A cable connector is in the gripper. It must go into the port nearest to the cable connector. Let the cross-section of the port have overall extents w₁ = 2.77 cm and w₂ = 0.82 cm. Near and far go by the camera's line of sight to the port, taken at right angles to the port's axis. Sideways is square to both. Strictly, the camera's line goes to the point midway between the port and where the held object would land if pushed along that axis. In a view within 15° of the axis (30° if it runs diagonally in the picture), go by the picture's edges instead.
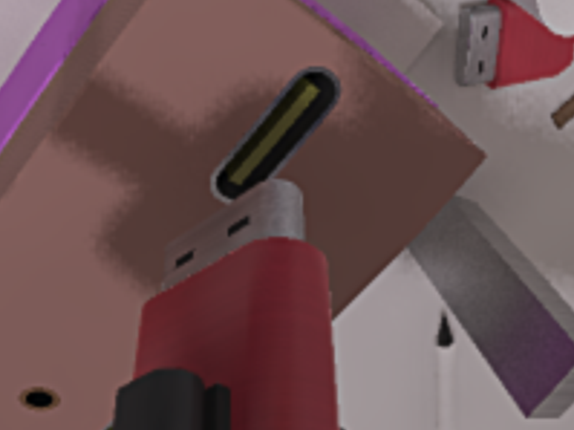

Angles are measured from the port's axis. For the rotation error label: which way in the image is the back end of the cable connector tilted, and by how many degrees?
Left, 18°
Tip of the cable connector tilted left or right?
Right
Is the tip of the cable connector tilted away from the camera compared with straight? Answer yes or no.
no
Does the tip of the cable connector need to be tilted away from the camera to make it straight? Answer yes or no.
yes
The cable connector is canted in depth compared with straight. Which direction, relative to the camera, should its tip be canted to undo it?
Away from the camera
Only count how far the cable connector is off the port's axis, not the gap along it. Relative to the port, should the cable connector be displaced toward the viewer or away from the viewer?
Toward the viewer
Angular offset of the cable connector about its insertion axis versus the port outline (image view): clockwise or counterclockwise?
clockwise
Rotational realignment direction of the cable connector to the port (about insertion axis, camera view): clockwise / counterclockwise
counterclockwise
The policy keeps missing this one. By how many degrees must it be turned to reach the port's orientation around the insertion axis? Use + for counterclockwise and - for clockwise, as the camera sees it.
2°
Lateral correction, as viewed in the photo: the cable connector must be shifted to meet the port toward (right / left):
Right
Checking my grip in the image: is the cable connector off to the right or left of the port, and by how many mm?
Left, 12.4 mm
